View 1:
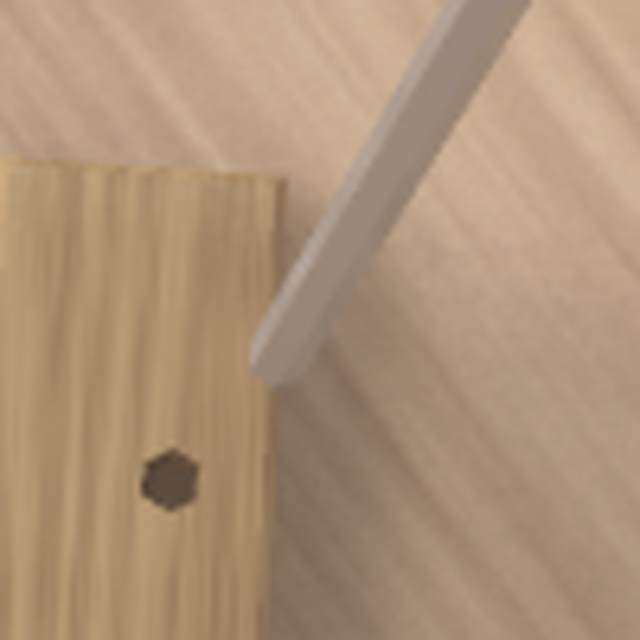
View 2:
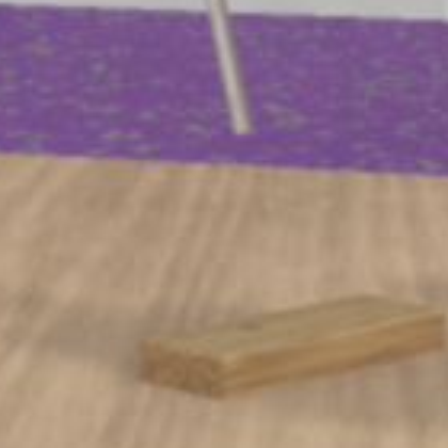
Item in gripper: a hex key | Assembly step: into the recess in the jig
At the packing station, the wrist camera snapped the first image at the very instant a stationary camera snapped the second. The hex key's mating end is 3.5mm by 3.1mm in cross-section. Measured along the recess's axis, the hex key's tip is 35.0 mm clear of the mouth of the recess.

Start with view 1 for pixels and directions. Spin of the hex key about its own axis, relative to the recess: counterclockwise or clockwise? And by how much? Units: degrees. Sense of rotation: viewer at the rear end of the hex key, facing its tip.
Unclear from this view: probably between 9.0° clockwise and 20.0° counterclockwise. A closer look or another angle would help.
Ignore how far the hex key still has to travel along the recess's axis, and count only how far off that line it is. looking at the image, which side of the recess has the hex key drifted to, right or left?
right
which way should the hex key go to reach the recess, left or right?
left
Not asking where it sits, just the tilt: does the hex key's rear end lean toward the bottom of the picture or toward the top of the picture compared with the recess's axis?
Up
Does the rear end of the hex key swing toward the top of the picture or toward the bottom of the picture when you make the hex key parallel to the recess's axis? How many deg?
12.0° down
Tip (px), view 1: (274, 363)
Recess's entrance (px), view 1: (171, 480)
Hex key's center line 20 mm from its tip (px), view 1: (366, 207)
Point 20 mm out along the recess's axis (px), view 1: (192, 417)
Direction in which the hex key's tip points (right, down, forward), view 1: [-0.36, 0.44, 0.82]
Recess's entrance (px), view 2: (250, 327)
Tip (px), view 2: (243, 132)
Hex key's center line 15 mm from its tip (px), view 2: (226, 51)
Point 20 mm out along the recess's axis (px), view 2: (256, 217)
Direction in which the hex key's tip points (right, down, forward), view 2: [0.19, 0.96, 0.19]
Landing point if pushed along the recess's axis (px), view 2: (234, 324)
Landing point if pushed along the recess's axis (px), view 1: (226, 481)
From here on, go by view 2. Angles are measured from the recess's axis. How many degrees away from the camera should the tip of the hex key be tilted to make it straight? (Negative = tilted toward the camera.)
-3.9°
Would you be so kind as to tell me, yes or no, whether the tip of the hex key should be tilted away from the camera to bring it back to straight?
No
